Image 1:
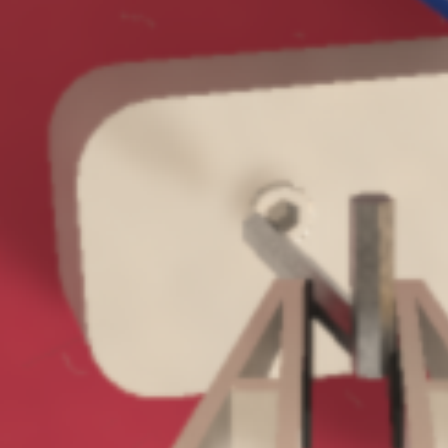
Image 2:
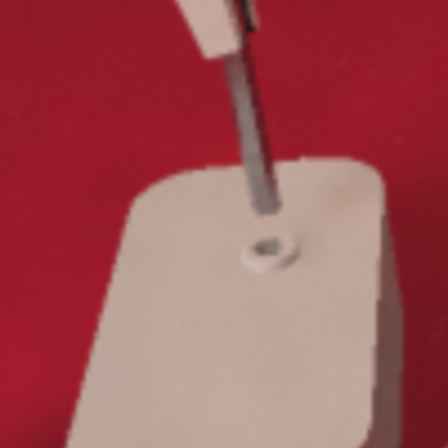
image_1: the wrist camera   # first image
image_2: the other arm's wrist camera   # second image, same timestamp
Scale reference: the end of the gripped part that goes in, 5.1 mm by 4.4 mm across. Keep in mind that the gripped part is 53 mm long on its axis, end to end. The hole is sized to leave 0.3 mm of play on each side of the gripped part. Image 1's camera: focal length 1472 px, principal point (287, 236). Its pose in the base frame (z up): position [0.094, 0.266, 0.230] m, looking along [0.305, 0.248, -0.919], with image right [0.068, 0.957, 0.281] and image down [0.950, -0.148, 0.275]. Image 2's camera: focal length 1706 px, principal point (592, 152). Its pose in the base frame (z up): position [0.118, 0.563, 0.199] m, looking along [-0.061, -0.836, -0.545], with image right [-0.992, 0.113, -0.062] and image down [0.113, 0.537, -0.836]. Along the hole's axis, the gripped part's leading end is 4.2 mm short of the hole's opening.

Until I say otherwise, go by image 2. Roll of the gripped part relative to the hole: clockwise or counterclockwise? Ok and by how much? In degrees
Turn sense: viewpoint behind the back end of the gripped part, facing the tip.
0°
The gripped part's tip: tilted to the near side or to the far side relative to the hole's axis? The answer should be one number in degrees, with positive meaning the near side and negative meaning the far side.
0
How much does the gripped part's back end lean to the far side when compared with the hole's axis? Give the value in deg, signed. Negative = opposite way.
0
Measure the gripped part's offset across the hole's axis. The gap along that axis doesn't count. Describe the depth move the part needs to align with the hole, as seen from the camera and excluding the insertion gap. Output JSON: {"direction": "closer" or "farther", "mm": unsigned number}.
{"direction": "closer", "mm": 5}
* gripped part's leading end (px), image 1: (256, 228)
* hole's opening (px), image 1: (282, 216)
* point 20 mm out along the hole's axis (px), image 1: (323, 255)
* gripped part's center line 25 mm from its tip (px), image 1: (306, 280)
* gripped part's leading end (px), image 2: (267, 209)
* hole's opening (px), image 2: (269, 247)
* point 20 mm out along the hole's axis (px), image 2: (249, 149)
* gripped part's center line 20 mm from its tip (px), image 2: (247, 111)
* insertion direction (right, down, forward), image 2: [0.06, 0.84, 0.55]
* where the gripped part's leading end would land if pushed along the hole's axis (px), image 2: (271, 229)
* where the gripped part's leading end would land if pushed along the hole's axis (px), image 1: (248, 220)
